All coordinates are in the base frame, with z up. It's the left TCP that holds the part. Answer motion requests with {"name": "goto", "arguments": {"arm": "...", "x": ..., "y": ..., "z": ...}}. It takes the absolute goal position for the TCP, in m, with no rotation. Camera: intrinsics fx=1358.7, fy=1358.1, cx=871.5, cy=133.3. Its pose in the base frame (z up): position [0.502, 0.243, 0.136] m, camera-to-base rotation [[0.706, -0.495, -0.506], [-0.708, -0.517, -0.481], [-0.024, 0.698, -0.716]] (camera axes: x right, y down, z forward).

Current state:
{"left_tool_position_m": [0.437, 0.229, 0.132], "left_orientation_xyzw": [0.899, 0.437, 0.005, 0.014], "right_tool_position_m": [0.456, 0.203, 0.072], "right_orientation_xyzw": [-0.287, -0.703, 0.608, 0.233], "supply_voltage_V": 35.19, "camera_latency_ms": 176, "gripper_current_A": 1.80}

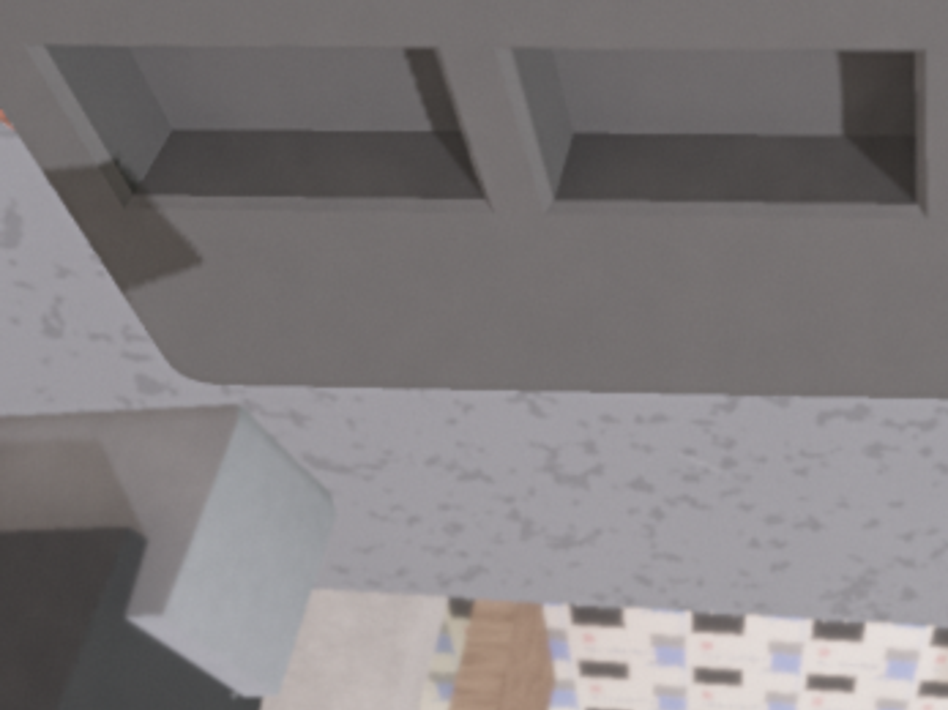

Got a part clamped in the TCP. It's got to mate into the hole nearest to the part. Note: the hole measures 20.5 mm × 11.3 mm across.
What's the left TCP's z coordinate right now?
0.132
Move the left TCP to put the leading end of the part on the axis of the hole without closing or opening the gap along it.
{"name": "goto", "arguments": {"arm": "left", "x": 0.439, "y": 0.230, "z": 0.132}}
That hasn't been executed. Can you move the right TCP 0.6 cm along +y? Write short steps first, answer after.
Now at [0.456, 0.203, 0.072]
Move by [0.000, 0.006, 0.000]
x: 0.456 + 0.000 = 0.456
y: 0.203 + 0.006 = 0.209
z: 0.072 + 0.000 = 0.072
Final answer: {"name": "goto", "arguments": {"arm": "right", "x": 0.456, "y": 0.209, "z": 0.072}}
